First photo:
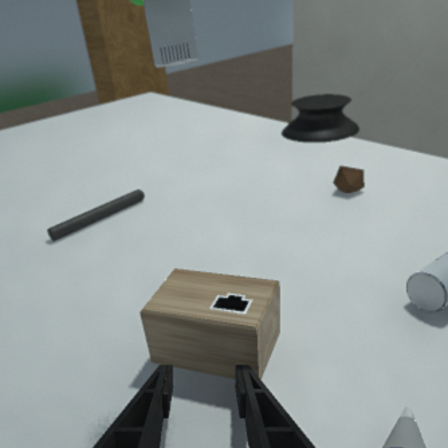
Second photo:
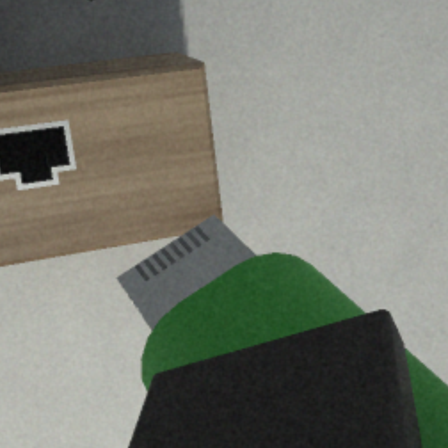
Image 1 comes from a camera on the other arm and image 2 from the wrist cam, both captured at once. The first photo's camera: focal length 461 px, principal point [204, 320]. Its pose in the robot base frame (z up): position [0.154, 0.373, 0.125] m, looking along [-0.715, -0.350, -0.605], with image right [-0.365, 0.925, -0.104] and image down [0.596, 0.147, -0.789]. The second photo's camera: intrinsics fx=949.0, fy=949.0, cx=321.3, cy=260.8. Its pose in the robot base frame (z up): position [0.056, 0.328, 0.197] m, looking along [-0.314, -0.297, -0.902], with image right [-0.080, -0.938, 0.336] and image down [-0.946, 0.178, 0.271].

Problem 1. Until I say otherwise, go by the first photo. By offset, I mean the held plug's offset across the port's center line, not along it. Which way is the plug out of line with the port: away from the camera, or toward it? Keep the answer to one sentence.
It is out of line away from the camera.

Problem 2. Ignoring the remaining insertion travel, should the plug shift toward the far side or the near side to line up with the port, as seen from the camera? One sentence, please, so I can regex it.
It should shift toward the near side.

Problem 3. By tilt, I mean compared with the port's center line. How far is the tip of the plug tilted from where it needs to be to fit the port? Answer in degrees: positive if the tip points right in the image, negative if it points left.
+3°

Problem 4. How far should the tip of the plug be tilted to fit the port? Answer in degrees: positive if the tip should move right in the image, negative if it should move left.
-3°

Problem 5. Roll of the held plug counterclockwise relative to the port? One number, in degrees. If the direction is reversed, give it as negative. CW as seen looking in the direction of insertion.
23

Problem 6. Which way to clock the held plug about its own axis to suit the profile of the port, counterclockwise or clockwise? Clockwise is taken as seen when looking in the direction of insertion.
Clockwise

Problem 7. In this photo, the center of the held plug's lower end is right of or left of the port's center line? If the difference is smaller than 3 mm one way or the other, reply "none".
Left

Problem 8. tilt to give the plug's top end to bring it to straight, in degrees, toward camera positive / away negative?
+12°

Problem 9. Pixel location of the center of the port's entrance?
[231, 304]

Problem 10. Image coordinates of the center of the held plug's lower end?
[177, 63]

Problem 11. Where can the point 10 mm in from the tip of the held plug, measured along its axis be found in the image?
[170, 20]

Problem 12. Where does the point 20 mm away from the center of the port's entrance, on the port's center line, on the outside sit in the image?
[227, 256]

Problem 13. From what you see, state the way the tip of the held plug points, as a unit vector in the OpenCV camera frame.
[0.16, 0.89, 0.43]

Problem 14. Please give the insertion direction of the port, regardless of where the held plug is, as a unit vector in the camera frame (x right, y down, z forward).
[0.10, 0.79, 0.61]

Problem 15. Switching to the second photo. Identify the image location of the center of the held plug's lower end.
[179, 268]

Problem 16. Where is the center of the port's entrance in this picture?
[31, 150]

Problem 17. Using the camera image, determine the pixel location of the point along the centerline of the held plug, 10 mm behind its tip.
[216, 311]

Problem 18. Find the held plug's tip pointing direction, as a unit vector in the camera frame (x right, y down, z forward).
[-0.46, -0.40, 0.79]

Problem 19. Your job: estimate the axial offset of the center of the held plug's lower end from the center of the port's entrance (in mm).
78.4 mm

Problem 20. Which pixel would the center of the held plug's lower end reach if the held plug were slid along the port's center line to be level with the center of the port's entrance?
[90, 145]

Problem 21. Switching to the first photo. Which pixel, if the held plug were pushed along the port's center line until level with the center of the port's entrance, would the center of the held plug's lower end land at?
[206, 299]

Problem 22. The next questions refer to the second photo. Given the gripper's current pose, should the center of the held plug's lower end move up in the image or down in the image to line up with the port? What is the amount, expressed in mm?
Down, 0.3 mm
